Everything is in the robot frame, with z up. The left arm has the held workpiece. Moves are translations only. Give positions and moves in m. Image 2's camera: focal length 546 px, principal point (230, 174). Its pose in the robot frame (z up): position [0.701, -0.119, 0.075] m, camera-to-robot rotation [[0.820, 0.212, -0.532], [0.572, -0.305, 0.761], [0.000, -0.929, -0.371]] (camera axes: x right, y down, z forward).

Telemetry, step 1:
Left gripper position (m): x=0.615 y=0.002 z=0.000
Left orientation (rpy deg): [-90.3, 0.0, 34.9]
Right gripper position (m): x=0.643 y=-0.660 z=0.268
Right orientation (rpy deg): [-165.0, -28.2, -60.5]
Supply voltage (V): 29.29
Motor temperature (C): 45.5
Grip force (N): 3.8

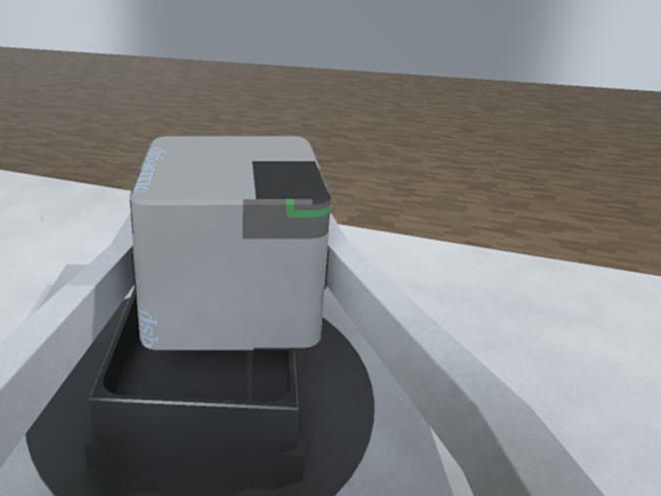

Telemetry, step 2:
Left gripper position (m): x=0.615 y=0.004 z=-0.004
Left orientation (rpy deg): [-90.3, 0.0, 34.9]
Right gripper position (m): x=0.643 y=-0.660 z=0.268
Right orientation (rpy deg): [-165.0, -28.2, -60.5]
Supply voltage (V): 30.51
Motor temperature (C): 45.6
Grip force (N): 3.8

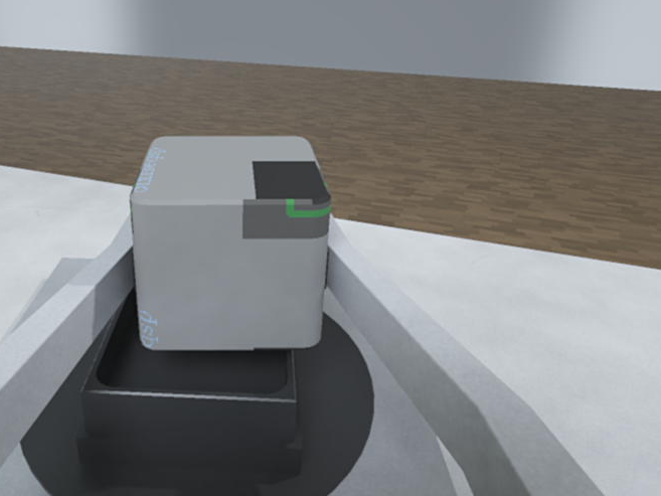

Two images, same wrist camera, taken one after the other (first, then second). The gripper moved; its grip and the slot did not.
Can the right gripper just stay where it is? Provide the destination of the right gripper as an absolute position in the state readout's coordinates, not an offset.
x=0.643 y=-0.660 z=0.268
